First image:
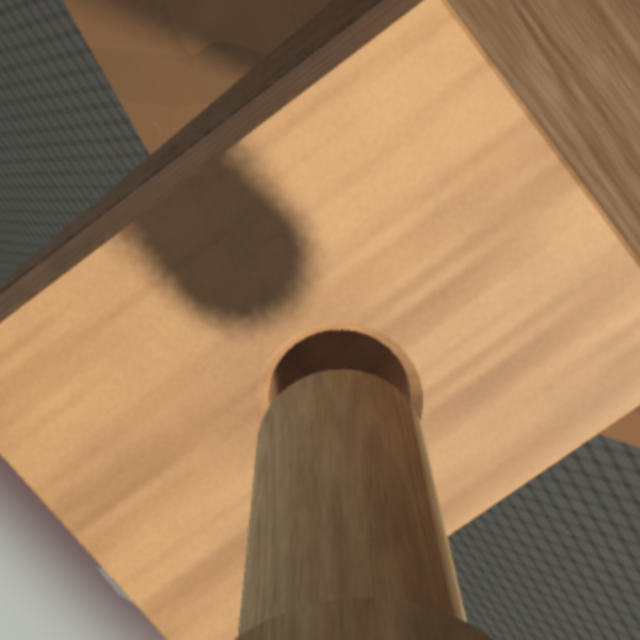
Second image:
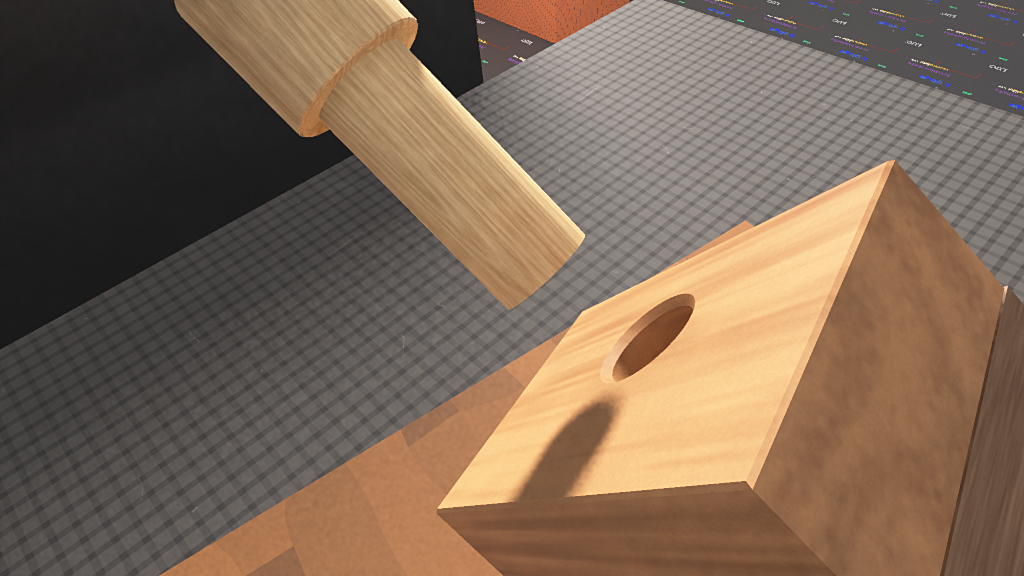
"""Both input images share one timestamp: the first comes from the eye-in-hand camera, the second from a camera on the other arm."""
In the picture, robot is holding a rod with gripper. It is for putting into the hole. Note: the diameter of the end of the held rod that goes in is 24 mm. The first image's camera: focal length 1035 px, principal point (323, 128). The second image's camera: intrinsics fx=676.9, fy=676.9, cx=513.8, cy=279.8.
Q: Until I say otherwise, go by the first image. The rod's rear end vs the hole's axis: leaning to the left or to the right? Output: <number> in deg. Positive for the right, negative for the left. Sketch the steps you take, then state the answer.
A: Tip at (340, 448)
30 mm back along its center line: (349, 578)
If it were straight, that would be at (344, 578)
The difference has a component of 4.8 px to the right
At about 8.8 px/mm, that's 4.8 / 8.8 = 0.5 mm
Its rear end leans asin(0.5 / 30) = 1° that way, so its tip points to the left
So: 1
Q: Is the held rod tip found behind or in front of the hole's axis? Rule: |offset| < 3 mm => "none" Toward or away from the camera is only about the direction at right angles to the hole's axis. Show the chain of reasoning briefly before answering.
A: The first image: tip at (340, 448), hole at (339, 401)
The second image: tip at (545, 271), hole at (646, 337)
Let g be the gap along the axis, d the offset away from the first image's camera, and s the offset to the right in the first image
s ≈ 0.0 mm
In the first image it looks 6.4 mm out along the axis: 0.44 g + 0.9 d = 6.4
In the second image it looks 25.6 mm out along the axis: 0.95 g + 0.01 d + 0.32 s = 25.6
Solving: g = 27.0 mm, d = -6.1 mm
So: in front
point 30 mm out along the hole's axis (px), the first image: (342, 497)
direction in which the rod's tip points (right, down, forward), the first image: [-0.01, -0.19, 0.98]
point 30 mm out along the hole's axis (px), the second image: (555, 243)
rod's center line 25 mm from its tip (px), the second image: (467, 190)
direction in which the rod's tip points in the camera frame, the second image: [0.70, 0.71, 0.11]
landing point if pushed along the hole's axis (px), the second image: (627, 355)
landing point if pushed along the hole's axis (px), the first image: (338, 368)
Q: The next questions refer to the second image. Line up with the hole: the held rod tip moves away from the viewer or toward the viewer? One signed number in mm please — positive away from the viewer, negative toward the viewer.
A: 0.1
